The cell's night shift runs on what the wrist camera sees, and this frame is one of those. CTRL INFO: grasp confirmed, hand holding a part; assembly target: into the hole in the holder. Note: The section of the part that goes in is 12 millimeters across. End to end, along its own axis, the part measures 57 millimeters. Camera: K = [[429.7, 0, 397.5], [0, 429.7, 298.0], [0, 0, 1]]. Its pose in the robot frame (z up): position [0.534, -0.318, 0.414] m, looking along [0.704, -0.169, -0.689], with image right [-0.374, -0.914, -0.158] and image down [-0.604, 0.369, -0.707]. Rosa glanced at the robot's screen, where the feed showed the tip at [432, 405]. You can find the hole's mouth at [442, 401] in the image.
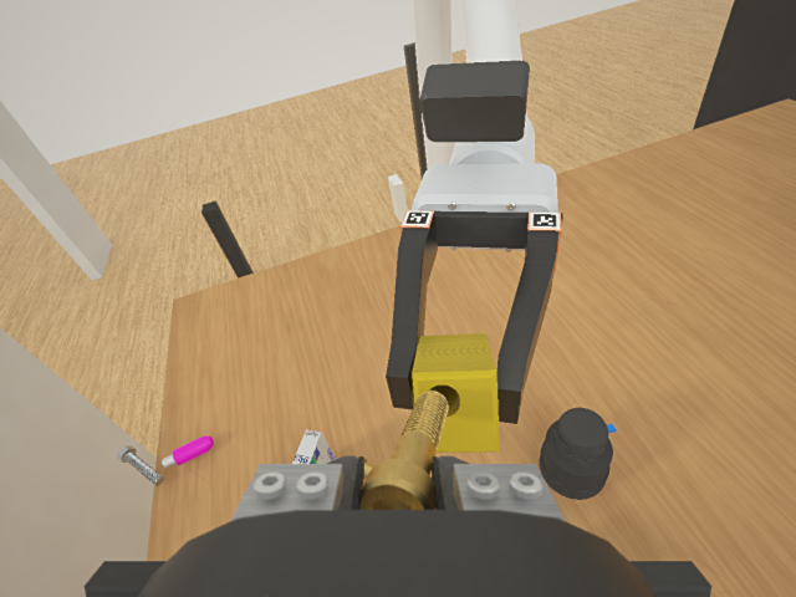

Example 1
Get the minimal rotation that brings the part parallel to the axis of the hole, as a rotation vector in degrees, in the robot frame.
[3, -2, 6]

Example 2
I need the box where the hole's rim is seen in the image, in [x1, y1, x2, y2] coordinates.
[424, 384, 460, 417]

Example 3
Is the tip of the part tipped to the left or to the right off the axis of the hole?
Right

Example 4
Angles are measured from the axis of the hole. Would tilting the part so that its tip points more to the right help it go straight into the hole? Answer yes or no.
no

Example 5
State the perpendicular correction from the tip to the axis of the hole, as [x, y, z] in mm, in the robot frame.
[-1.8, -3.0, -0.7]

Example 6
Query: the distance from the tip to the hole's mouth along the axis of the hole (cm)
0.45 cm

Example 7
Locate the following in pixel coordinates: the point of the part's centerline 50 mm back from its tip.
[399, 495]

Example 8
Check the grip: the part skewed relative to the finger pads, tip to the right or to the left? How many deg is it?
Right, 14°

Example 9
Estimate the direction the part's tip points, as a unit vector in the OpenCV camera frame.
[0.24, -0.22, 0.95]

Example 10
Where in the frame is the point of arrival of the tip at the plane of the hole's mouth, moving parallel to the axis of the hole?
[432, 399]

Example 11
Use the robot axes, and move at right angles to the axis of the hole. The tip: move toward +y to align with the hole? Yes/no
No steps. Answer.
No
